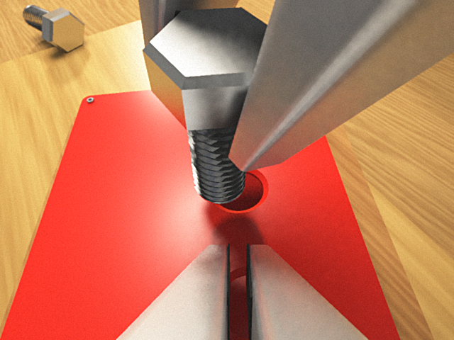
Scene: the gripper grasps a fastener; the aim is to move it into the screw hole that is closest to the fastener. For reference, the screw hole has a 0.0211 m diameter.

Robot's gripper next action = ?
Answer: Tilt the fastener's top 4° left and 4° away from the camera, pivoting on its tip. Move the fastener 7.1 mm right and 4.1 mm away from the camera. Then slide it straight in.
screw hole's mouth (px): (238, 187)
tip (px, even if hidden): (220, 183)
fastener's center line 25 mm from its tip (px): (219, 140)
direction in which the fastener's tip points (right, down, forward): [0.00, 0.59, 0.80]
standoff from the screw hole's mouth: 9.4 mm
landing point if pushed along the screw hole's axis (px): (222, 197)
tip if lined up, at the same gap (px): (237, 173)
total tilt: 5°
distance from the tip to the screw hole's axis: 8.2 mm
